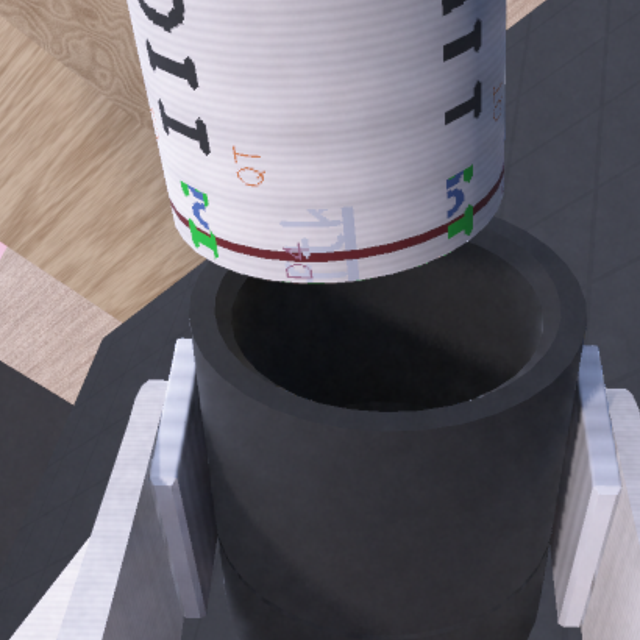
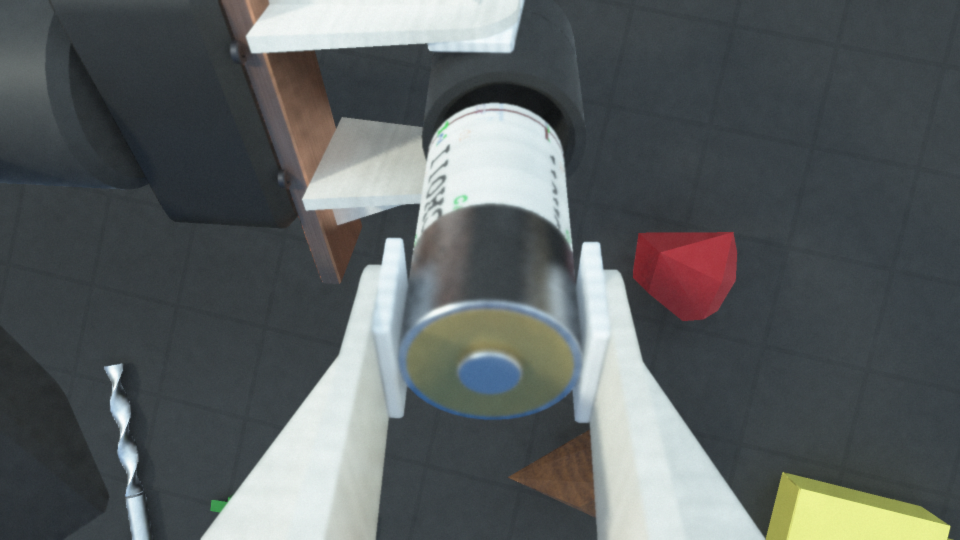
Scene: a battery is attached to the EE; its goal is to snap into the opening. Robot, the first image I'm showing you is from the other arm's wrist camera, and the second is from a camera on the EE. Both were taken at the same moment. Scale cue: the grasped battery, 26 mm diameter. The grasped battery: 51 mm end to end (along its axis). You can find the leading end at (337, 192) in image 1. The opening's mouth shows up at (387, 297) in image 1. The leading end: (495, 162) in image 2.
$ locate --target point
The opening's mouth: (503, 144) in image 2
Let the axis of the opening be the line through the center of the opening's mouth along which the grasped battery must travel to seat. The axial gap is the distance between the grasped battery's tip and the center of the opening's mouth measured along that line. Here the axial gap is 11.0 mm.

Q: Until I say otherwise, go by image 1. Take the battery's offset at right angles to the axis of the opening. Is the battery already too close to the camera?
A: Yes
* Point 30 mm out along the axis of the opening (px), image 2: (502, 247)
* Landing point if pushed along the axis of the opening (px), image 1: (339, 306)
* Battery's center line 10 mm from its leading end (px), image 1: (325, 72)
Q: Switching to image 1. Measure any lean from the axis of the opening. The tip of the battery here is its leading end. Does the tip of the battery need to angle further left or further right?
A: Further left
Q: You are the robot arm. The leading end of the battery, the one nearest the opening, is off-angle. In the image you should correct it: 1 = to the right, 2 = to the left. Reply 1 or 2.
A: 2
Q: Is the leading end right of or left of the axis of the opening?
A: Left
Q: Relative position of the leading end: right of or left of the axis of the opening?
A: Left
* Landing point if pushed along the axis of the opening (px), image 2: (496, 128)
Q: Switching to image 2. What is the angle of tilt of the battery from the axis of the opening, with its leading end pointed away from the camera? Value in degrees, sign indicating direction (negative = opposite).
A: 4
